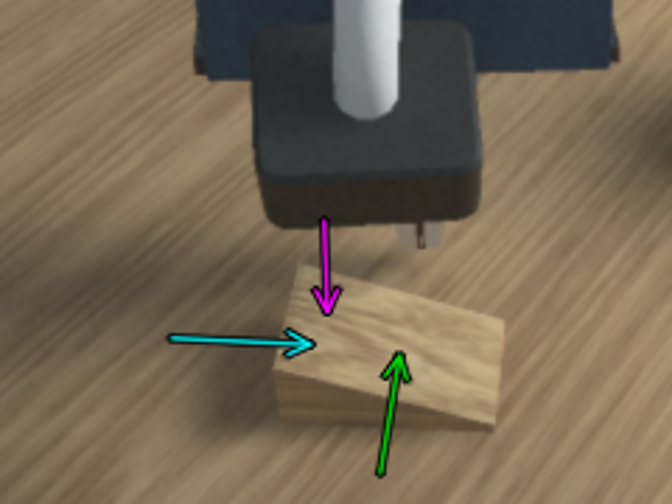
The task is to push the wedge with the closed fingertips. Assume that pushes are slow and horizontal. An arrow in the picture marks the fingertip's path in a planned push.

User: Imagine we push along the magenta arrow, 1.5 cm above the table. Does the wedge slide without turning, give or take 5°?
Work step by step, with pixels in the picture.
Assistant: The push goes from (324, 219) to (327, 311).
In the picture, it goes mostly down.
The center of mass is at (369, 354). Projected to the push's height, it's at (367, 335).
The push's line passes left of the center of mass.
Pushing down, left of the center of mass, turns it counterclockwise.
Answer: No.
